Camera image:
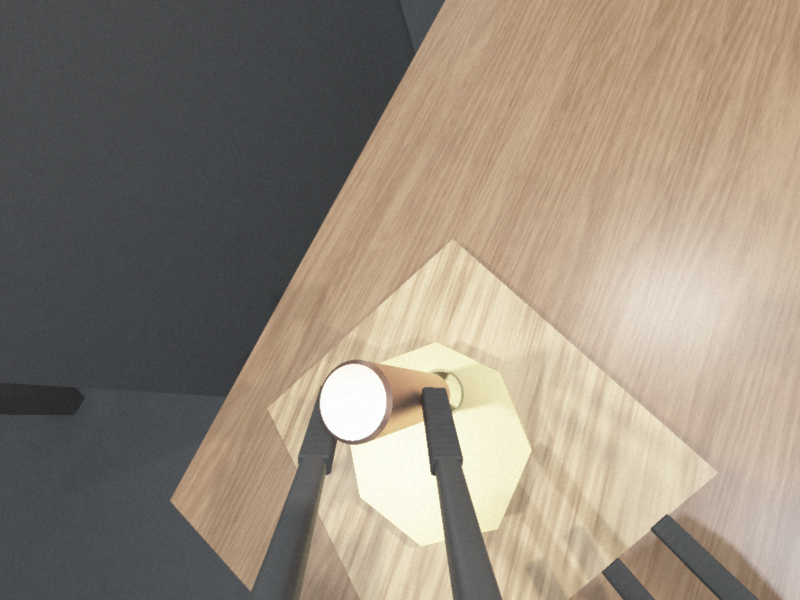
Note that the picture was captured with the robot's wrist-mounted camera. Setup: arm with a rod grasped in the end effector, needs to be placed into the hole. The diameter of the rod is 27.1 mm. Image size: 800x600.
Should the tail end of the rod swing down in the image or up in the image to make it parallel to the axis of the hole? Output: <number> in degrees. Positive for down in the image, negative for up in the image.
-4

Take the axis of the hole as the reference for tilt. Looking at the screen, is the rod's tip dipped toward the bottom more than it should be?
No

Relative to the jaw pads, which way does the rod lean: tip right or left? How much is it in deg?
right, 21 deg
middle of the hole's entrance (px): [439, 392]
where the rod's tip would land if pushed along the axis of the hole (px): [439, 397]

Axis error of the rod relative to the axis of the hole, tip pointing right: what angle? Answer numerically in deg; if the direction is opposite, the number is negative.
-1

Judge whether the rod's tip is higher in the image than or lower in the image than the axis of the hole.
lower

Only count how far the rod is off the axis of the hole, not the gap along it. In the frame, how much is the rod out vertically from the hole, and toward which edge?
3 mm, toward the bottom edge
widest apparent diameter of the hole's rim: 44 px
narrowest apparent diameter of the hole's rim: 41 px
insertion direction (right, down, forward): [0.33, 0.32, 0.89]
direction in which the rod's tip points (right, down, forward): [0.32, 0.25, 0.91]
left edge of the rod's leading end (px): [411, 395]
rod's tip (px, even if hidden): [429, 395]
